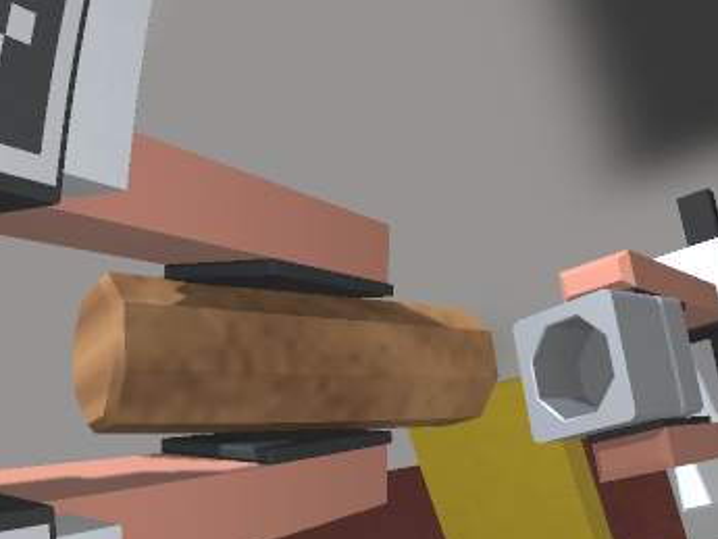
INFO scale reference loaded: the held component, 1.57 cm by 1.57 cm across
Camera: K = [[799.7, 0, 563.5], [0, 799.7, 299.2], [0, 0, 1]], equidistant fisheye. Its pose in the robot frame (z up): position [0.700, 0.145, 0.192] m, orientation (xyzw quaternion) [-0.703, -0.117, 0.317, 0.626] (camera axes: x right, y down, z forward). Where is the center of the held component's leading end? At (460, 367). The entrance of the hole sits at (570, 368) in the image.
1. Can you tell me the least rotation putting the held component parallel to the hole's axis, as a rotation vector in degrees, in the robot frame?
[1, 0, 0]

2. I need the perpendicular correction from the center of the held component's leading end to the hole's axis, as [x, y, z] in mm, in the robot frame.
[-0.1, 0.0, 0.0]

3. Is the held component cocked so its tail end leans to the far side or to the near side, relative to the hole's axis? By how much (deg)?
far side, 0.2°

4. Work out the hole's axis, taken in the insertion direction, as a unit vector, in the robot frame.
[0.00, 0.96, -0.26]

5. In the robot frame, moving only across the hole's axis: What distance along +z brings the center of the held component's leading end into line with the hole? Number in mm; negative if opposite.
0.0

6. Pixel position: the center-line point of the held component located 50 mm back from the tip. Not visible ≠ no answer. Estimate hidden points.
(122, 354)

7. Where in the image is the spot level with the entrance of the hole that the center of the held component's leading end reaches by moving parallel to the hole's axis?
(570, 368)
